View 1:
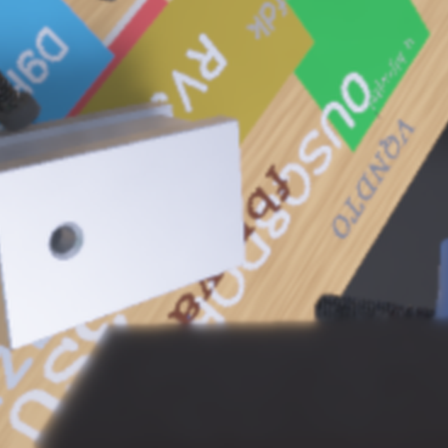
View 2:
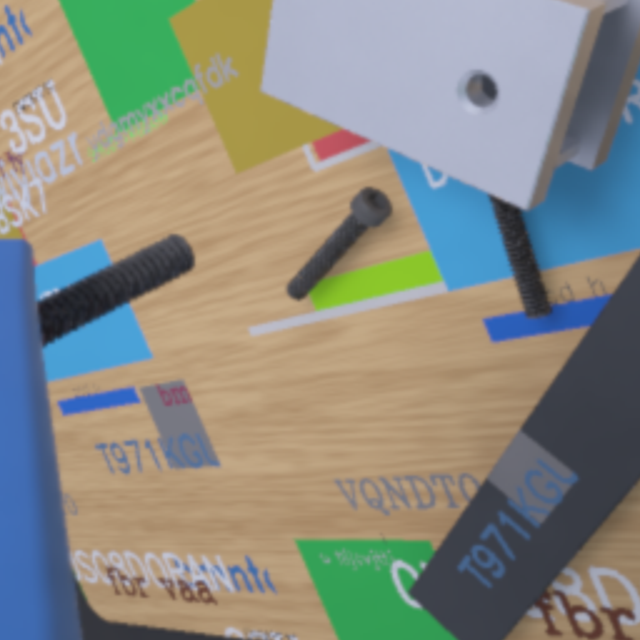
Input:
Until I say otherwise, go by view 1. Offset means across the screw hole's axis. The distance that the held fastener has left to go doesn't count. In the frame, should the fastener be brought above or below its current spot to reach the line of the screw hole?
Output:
Below

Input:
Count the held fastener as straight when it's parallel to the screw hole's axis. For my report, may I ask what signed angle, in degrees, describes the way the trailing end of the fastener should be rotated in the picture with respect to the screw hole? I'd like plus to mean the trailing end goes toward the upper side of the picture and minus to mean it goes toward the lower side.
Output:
-8°

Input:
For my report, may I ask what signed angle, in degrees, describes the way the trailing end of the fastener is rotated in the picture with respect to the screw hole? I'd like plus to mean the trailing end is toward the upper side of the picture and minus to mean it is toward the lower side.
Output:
+8°

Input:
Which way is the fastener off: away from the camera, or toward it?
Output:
toward
